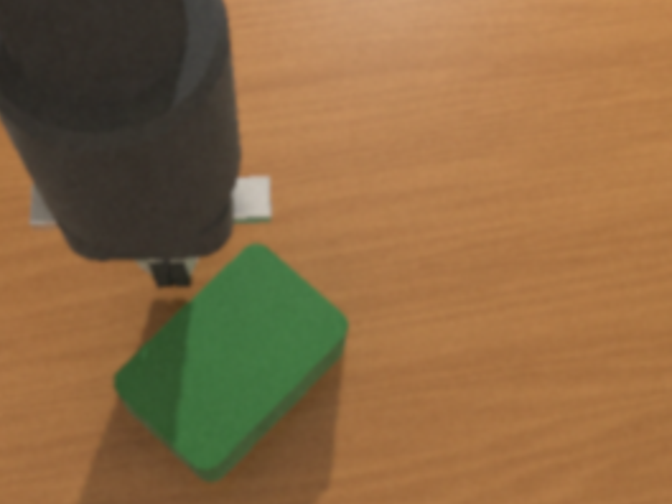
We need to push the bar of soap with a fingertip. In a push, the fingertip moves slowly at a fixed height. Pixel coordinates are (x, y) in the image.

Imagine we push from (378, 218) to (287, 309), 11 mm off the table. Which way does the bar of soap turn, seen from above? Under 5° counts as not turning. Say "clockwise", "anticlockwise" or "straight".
straight
